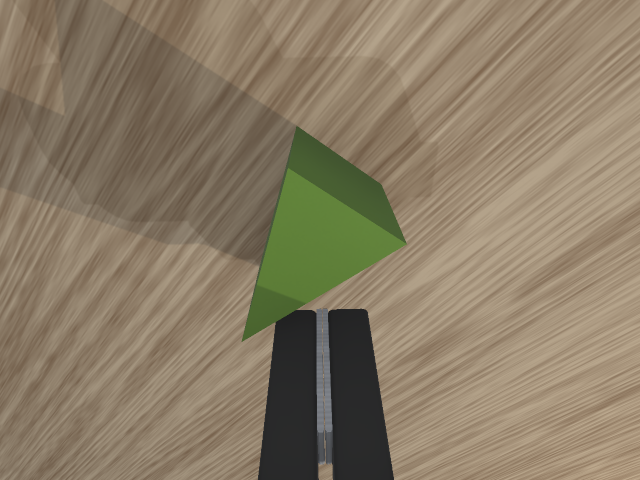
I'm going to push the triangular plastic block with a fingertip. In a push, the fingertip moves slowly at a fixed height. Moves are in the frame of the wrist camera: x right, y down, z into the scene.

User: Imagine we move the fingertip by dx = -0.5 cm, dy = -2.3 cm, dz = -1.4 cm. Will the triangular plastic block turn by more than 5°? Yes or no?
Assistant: Yes

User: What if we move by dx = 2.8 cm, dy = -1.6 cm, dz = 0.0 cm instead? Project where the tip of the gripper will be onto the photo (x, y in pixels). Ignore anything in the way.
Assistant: [402, 281]

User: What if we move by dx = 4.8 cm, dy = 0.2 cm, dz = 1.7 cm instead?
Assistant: [440, 321]

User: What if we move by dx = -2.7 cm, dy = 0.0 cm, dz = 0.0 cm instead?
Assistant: [245, 328]

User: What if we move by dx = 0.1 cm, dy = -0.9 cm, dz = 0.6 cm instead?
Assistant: [324, 301]

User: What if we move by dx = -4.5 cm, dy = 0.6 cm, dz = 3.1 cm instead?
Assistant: [221, 323]
